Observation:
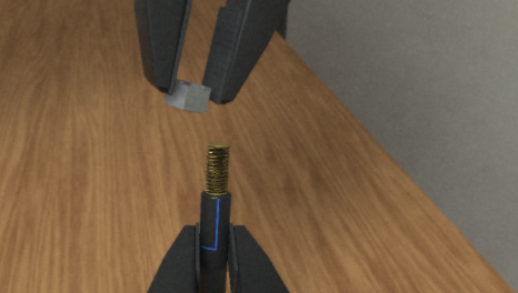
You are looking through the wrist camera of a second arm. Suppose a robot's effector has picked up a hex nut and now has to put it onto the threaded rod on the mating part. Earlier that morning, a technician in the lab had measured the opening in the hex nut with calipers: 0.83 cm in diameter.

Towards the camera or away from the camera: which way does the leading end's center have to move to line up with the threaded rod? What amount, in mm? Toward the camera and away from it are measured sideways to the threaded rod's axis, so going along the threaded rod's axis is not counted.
Away, 4.0 mm
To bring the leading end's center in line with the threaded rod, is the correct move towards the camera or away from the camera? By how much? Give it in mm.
Away, 4.0 mm
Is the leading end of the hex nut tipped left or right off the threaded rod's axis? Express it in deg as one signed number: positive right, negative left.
-12
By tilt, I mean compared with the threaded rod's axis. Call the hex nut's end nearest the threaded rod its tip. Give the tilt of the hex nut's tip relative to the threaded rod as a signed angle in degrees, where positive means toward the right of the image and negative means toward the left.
-12°
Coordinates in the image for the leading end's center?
(185, 107)
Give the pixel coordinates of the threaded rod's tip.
(218, 143)
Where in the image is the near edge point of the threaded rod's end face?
(218, 145)
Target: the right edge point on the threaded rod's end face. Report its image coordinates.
(230, 143)
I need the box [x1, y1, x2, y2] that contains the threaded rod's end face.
[206, 140, 230, 145]
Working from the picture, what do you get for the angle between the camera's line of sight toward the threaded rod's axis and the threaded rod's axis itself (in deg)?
79°
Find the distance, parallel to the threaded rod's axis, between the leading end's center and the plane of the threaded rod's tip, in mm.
11.4 mm
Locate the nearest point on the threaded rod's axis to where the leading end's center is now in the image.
(220, 106)
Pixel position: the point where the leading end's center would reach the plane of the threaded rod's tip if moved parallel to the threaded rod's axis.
(185, 144)
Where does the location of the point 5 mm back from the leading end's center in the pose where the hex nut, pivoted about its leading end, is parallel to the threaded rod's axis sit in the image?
(185, 89)
